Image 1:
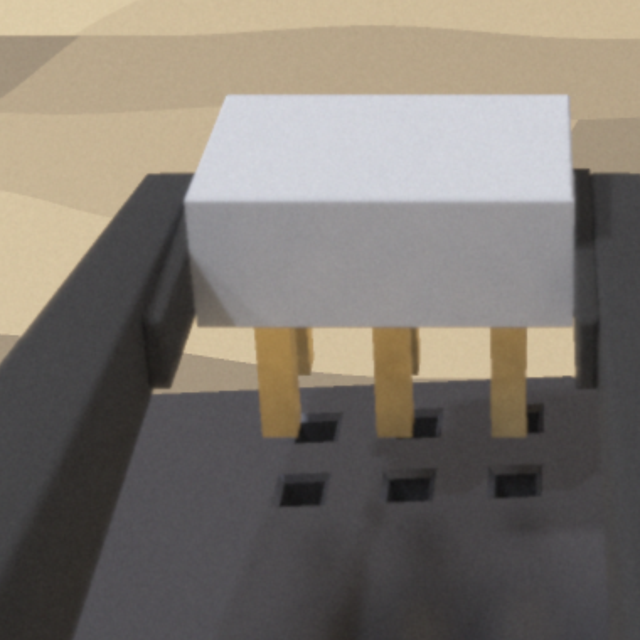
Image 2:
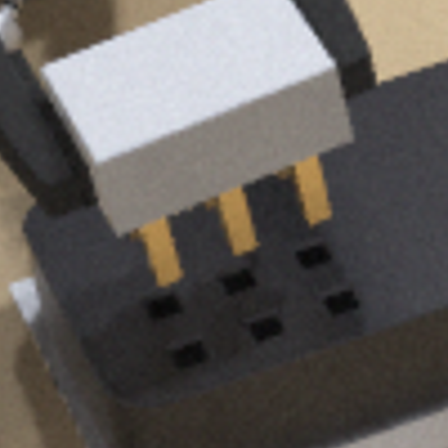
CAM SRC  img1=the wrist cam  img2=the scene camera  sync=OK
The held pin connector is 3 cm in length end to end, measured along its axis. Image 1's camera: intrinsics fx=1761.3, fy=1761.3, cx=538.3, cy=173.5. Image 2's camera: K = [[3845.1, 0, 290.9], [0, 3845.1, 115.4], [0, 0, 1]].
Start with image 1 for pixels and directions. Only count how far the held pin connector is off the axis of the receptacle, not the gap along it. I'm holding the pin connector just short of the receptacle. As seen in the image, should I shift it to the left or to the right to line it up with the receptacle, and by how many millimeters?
To the right, 0.6 mm

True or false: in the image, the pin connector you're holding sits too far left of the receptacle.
True

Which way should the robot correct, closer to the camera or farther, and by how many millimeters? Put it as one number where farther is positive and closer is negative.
+5.6 mm

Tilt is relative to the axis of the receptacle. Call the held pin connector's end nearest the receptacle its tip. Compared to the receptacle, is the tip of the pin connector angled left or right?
Left.
